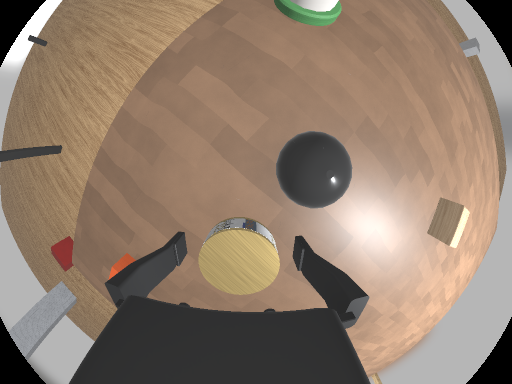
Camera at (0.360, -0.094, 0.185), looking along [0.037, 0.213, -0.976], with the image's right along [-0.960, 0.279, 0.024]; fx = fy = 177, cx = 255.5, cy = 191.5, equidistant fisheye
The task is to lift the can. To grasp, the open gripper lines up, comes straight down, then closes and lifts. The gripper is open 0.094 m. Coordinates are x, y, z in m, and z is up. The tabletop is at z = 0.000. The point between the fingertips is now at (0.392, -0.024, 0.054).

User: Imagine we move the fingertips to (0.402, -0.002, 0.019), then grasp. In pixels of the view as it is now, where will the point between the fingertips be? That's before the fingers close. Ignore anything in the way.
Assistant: (239, 249)

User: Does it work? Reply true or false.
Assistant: true
